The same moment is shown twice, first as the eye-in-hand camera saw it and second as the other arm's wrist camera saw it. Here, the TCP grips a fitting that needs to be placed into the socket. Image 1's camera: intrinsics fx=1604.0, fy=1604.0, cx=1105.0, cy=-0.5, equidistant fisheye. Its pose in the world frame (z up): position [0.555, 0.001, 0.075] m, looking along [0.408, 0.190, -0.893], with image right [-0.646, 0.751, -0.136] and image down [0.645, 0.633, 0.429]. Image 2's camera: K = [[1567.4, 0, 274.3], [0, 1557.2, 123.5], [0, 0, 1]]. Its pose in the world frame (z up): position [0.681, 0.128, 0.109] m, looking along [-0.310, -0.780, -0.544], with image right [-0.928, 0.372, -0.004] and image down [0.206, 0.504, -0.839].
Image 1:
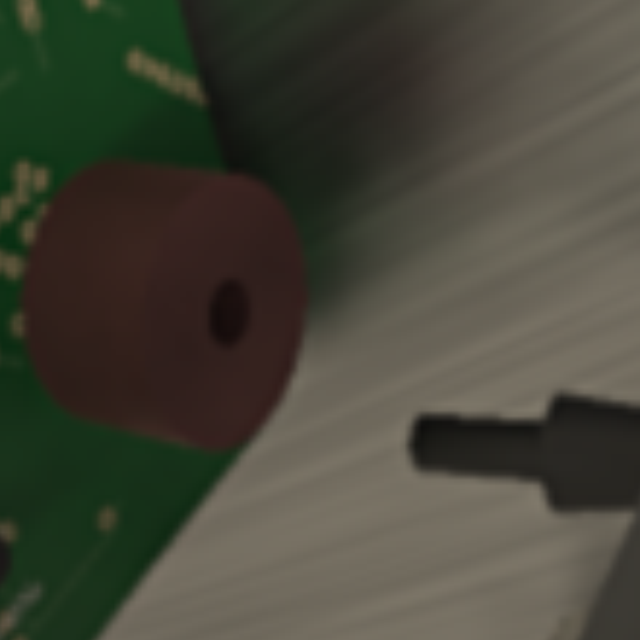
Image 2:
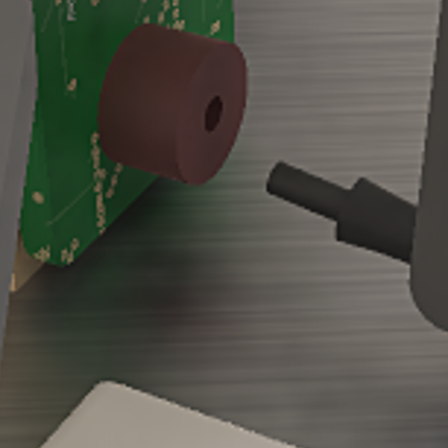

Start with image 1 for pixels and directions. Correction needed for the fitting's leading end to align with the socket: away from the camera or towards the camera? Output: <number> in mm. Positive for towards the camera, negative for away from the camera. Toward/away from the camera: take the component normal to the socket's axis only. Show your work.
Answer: Image 1: leading end at (420, 442), socket at (229, 313)
Image 2: leading end at (274, 177), socket at (213, 114)
Let g be the gap along the axis, d the offset away from image 1's camera, and s the offset downward in image 1
s ≈ 5.5 mm
In image 1 it looks 12.2 mm out along the axis: 0.79 g + 0.61 d - 0.02 s = 12.2
In image 2 it looks 4.7 mm across the axis (down is positive): 0.99 d - 0.12 s = 4.7
Solving: g = 11.4 mm, d = 5.4 mm
=> 5.4
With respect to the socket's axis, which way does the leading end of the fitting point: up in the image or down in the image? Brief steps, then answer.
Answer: Leading end at (420, 442)
10 mm back along its center line: (578, 454)
If it were straight, that would be at (570, 468)
The difference has a component of 14.4 px up in the image
At about 17.45 px/mm, that's 14.4 / 17.45 = 0.8 mm
Its tail end leans asin(0.8 / 10) = 5° that way, so its leading end points down in the image
=> down
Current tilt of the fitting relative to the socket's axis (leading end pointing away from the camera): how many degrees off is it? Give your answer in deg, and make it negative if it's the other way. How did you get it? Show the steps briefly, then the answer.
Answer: If it were straight, the fitting would be seen about 60° from end-on
It's seen about 66° from end-on
Its tail end leans 66 - 60 = 6° away from the camera, so its leading end points towards the camera
=> -6
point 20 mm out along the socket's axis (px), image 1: (518, 360)
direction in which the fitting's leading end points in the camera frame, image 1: [-1.00, 0.00, 0.00]
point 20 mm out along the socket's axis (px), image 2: (379, 159)
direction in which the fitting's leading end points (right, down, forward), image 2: [-0.88, -0.36, 0.31]
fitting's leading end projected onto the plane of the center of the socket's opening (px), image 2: (179, 150)
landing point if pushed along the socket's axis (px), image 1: (268, 413)
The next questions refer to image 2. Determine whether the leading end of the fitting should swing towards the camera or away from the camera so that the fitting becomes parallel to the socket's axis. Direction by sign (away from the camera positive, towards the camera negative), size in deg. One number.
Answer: 4
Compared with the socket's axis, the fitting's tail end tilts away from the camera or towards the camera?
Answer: away
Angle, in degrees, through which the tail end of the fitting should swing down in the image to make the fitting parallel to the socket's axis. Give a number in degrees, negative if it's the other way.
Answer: -7
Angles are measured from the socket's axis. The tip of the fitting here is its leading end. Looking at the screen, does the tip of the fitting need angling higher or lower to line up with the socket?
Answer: Lower
